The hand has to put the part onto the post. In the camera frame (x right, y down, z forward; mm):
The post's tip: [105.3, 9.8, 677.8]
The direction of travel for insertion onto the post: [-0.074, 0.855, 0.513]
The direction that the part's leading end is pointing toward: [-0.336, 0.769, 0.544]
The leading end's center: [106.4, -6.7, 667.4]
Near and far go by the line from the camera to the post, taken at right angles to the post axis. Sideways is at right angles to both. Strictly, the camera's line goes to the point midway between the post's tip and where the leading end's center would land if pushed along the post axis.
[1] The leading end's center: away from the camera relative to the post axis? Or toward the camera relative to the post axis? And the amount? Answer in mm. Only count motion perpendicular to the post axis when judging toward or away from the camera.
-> Toward, 0.5 mm

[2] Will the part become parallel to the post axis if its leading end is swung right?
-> Yes

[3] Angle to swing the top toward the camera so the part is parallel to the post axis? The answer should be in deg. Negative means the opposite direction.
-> -1
